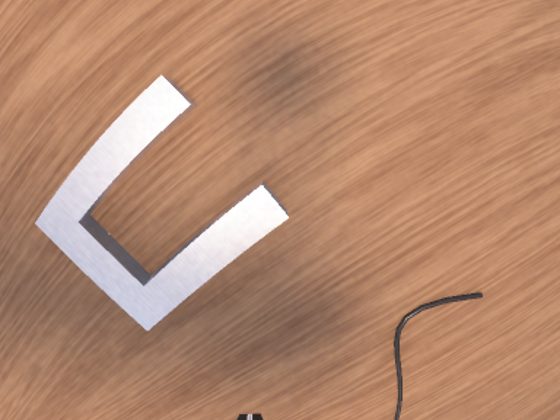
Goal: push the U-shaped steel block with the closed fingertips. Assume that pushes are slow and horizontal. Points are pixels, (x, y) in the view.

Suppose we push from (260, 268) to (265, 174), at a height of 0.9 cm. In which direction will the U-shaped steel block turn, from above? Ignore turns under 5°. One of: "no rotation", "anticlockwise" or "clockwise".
anticlockwise

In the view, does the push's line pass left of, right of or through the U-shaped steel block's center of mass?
Right of it

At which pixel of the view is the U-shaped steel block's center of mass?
(141, 222)

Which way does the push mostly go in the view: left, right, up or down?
up
